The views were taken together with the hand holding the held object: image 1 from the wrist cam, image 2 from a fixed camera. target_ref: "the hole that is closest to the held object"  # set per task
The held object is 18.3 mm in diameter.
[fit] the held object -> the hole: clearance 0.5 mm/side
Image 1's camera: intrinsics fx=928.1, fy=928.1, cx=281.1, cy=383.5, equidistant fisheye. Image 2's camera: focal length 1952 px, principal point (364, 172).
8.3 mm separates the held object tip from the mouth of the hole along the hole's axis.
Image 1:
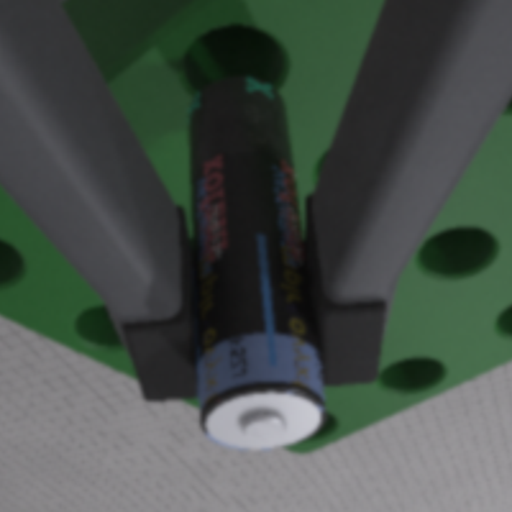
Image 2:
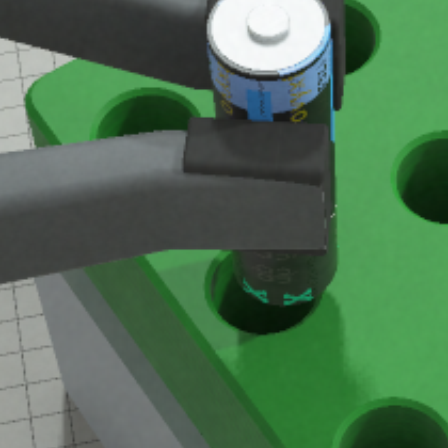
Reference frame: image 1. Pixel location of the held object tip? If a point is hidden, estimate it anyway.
(237, 113)
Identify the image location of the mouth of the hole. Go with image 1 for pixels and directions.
(233, 67)
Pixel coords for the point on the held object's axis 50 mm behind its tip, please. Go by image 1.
(256, 336)
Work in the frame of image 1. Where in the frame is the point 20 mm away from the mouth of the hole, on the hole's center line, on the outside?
(239, 140)
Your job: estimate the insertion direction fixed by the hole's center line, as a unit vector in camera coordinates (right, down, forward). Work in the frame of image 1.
[-0.09, -0.86, 0.51]
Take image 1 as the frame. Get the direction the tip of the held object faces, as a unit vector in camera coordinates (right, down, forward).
[-0.09, -0.86, 0.51]
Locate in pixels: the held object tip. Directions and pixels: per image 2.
(285, 261)
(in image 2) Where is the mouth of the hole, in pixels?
(264, 284)
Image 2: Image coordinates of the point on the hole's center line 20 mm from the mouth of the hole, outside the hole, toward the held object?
(258, 222)
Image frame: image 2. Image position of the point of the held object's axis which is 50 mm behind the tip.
(272, 87)
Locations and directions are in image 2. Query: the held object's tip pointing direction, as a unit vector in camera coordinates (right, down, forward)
[0.01, 0.57, 0.82]
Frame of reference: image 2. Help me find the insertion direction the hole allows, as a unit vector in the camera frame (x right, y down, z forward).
[0.01, 0.57, 0.82]
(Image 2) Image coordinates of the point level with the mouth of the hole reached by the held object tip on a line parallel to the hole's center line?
(287, 286)
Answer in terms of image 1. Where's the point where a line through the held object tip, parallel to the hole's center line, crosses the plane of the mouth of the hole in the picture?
(234, 84)
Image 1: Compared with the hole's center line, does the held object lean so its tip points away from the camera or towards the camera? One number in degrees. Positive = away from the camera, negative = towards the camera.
0.0
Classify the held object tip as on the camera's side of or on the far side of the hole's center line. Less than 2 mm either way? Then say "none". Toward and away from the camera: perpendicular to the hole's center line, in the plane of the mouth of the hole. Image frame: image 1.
far side
